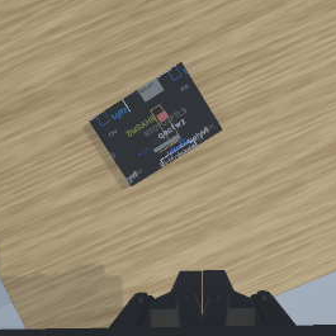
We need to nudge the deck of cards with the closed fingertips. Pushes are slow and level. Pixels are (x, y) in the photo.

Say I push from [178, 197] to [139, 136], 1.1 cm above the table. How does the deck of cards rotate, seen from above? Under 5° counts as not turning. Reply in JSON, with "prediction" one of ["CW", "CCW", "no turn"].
{"prediction": "CW"}
